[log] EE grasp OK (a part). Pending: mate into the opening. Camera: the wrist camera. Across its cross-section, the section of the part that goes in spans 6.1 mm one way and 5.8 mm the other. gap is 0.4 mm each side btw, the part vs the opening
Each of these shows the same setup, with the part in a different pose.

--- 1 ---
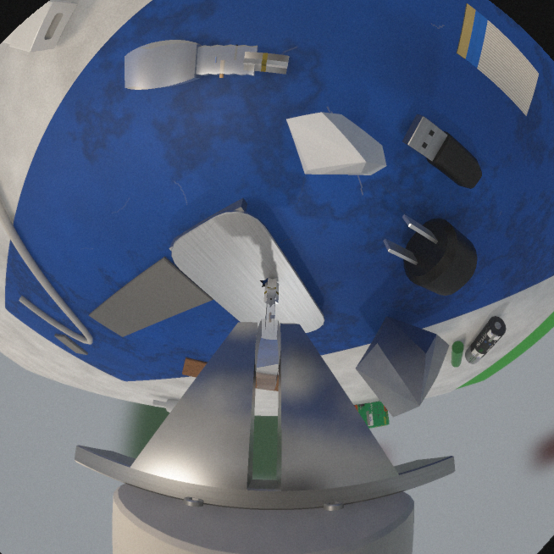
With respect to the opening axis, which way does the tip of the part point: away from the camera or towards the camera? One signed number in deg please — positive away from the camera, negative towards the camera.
3.3
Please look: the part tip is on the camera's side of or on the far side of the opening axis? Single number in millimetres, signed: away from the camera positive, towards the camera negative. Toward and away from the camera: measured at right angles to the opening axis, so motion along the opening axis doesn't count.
-1.6
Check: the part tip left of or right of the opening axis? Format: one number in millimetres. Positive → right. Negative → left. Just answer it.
2.1
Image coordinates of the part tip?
(272, 281)
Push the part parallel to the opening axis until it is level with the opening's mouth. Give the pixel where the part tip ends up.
(272, 280)
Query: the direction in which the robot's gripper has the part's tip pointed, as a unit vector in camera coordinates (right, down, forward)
[0.05, -0.75, 0.66]

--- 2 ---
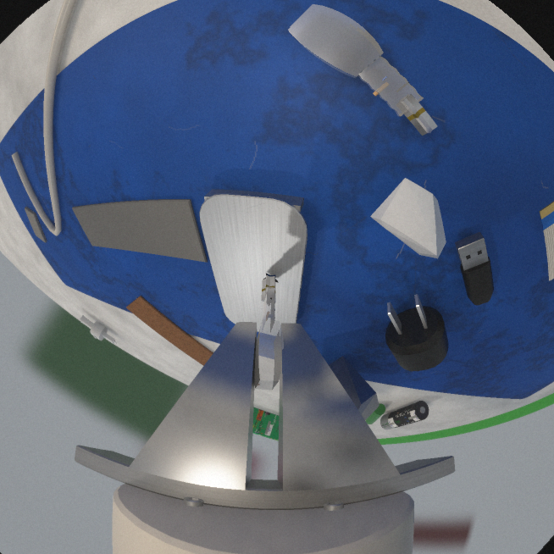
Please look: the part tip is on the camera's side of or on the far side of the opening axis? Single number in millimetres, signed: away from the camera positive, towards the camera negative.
-1.7
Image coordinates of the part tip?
(269, 279)
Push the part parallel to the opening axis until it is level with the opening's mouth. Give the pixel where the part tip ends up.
(270, 276)
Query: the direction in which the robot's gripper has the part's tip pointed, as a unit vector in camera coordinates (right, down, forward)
[0.02, -0.79, 0.61]
